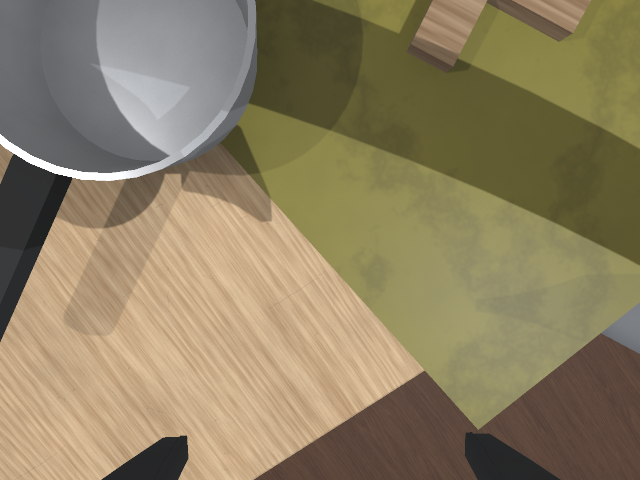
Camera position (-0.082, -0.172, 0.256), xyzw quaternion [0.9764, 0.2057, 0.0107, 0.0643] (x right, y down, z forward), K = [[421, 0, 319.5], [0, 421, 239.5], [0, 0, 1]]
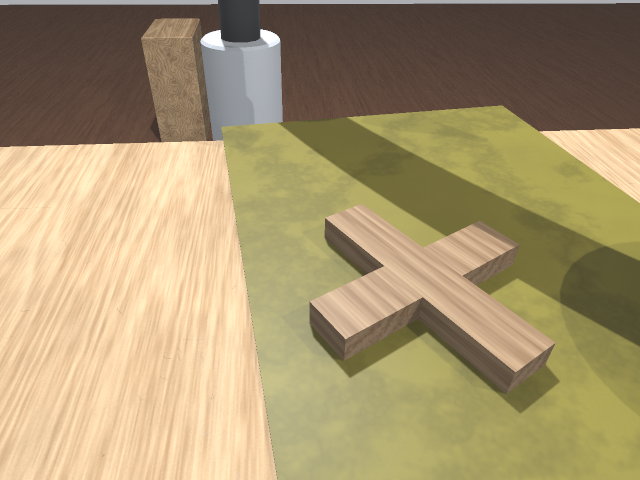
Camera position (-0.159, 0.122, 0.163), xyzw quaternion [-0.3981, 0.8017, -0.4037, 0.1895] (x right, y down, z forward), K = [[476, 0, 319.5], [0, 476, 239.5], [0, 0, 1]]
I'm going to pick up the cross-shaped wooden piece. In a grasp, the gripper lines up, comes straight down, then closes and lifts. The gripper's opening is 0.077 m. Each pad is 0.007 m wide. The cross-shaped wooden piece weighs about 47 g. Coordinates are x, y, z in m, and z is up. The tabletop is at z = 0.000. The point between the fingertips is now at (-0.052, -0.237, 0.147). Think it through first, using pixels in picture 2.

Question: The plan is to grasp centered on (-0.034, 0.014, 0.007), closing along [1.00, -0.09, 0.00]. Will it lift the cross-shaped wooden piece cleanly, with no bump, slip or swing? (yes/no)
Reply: Open fingertips: (293, 250) and (383, 348)
Their height above the table: 0.007 m
Way in: clear.
The fingers overlap it by 0.007 m from their tips.
Width at the pads: 0.027 m
Once gripped, the pads press on it about 10° from head-on.
Weight: about 47 g
Center of mass: (420, 281), 0.042 m horizontally from the middle of where it's gripped
The pads can hold that.
Answer: yes
